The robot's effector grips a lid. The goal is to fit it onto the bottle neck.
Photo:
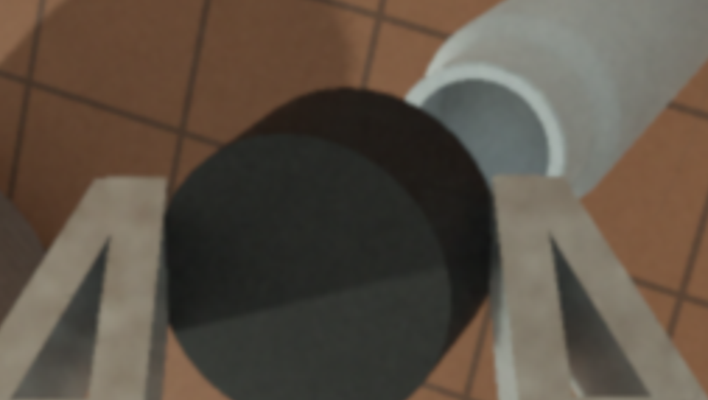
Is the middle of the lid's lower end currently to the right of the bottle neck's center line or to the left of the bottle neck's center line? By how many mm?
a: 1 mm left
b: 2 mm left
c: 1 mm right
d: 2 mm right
b

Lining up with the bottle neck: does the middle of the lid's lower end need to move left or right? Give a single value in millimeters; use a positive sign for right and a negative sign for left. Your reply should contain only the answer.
2

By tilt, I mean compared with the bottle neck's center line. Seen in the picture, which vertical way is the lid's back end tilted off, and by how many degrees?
Down, 3°
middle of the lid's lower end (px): (360, 227)
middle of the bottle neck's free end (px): (477, 151)
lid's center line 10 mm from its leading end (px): (309, 275)
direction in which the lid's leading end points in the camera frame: [0.34, -0.32, 0.89]
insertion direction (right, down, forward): [0.33, -0.28, 0.90]
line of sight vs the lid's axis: 27°
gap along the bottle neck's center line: 24 mm
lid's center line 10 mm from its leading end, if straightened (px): (310, 269)
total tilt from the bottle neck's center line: 3°
